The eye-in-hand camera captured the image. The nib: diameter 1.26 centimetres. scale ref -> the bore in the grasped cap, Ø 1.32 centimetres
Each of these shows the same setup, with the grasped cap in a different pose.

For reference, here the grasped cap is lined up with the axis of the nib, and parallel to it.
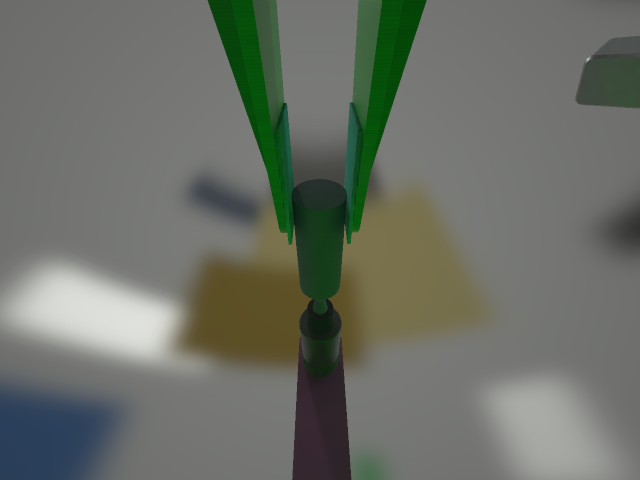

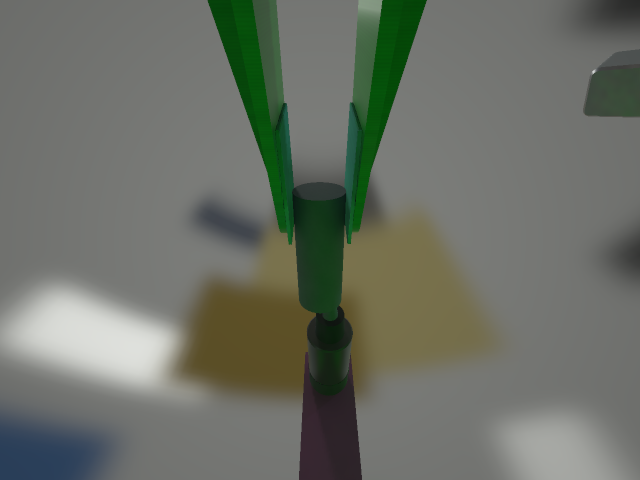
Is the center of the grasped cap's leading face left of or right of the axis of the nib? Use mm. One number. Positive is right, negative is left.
-3.9

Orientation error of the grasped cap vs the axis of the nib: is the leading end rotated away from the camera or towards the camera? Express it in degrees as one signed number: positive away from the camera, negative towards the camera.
-8

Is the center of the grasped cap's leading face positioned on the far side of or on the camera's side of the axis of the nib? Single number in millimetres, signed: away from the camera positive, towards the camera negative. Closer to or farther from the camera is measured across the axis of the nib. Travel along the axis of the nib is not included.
-1.6
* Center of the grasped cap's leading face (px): (320, 298)
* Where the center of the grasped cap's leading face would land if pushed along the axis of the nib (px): (320, 305)

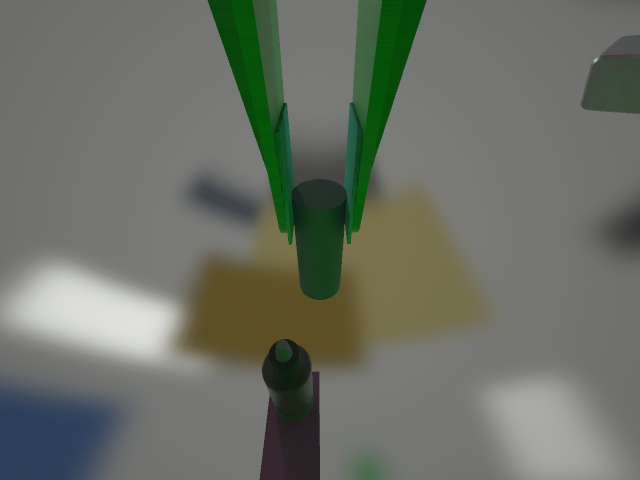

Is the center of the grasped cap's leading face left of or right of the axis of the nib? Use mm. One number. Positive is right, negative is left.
16.1

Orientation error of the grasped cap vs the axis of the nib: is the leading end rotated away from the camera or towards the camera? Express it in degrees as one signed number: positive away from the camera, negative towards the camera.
0

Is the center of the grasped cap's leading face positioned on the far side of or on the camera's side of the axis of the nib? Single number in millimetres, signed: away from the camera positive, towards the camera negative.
19.1
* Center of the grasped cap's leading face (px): (320, 283)
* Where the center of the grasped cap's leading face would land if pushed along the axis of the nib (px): (320, 293)

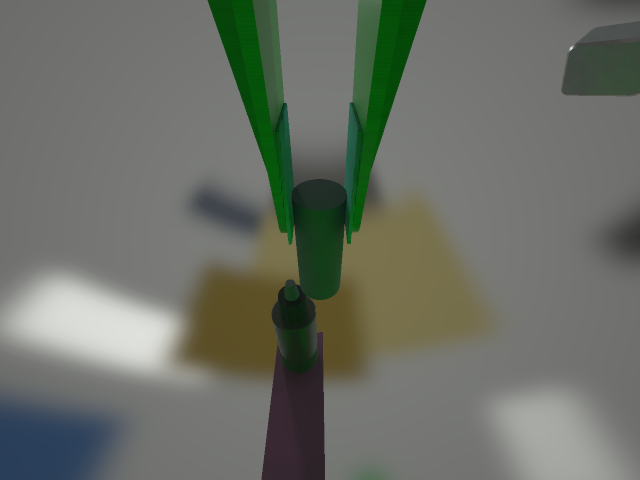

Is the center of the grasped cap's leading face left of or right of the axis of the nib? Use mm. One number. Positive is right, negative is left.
11.6

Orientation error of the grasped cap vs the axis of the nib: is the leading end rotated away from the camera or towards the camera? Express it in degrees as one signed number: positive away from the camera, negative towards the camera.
2

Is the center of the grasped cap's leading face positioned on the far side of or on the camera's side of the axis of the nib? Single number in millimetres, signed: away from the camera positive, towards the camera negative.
-1.9
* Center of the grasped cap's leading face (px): (320, 283)
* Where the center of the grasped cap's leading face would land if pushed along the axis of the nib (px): (320, 284)

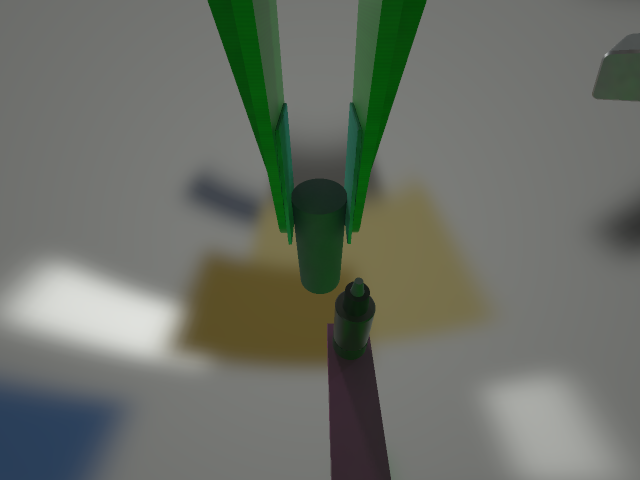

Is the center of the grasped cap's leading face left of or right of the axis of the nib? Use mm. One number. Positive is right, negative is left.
-16.1

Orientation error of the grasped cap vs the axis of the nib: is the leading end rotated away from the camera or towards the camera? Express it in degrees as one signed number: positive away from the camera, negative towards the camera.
5

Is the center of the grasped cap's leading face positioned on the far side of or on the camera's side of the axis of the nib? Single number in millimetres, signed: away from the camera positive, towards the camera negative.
-7.4
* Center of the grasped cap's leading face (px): (320, 277)
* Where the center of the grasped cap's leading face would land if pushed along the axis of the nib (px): (320, 291)

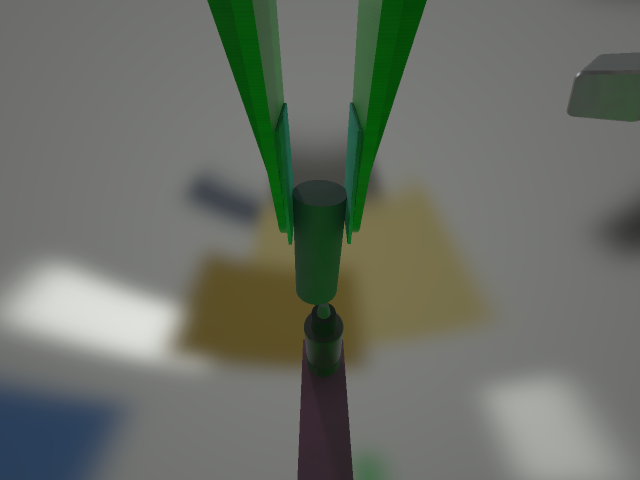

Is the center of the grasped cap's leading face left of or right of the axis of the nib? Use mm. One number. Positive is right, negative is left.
-3.0

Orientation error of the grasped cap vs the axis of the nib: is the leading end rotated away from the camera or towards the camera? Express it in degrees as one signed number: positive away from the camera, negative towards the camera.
-5

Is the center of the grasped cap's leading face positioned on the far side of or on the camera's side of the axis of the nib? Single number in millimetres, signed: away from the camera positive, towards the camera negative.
-5.4
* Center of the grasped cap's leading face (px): (316, 288)
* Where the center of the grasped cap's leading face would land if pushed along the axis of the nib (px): (317, 314)

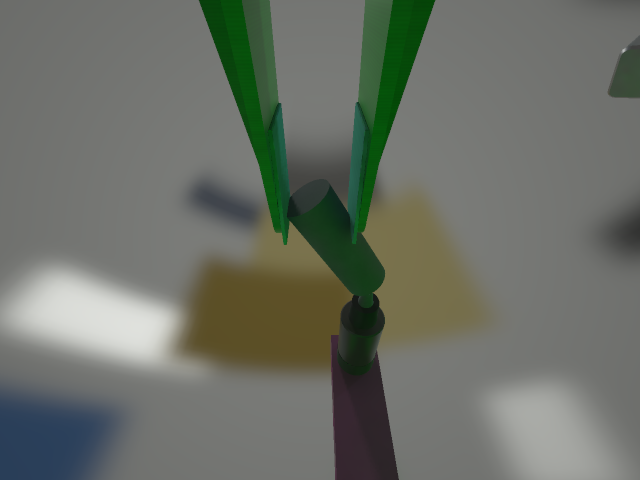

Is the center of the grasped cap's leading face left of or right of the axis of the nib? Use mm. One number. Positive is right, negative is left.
-1.7

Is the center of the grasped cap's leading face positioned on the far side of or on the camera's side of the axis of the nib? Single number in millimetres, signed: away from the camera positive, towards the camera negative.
-0.6
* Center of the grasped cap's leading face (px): (365, 278)
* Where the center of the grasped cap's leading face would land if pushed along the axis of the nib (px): (363, 290)

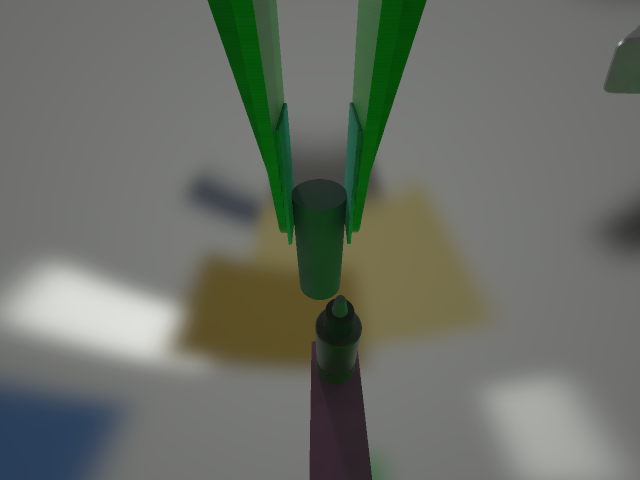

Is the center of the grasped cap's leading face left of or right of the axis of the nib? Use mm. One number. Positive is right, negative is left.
-8.1

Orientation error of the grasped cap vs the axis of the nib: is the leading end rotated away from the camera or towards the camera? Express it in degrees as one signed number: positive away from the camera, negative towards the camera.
0

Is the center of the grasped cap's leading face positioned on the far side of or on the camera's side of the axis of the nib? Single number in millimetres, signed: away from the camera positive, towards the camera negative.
6.4
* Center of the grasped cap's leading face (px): (320, 283)
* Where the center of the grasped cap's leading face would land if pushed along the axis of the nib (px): (320, 284)
